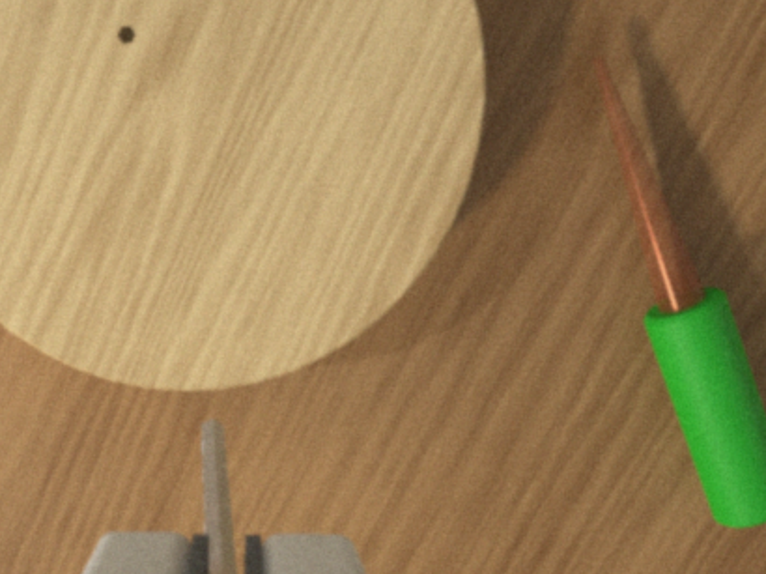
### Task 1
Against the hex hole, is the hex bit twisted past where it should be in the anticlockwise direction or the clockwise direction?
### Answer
anticlockwise

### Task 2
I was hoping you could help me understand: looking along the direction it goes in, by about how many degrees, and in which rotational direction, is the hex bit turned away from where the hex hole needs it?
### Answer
23° counterclockwise

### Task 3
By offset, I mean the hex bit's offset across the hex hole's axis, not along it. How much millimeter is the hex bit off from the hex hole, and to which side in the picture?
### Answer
17.3 mm to the right

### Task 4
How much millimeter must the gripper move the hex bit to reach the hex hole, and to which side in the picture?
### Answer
17.3 mm to the left

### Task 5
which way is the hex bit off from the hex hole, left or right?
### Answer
right

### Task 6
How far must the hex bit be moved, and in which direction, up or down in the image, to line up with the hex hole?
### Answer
51.4 mm up

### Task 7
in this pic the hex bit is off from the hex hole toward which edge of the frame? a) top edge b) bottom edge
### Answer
b

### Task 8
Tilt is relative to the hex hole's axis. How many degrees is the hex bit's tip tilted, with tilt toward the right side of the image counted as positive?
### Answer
-2°

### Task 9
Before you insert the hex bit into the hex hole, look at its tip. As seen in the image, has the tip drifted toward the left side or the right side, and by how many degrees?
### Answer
The left side, 2 degrees

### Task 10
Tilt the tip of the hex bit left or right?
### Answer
Right
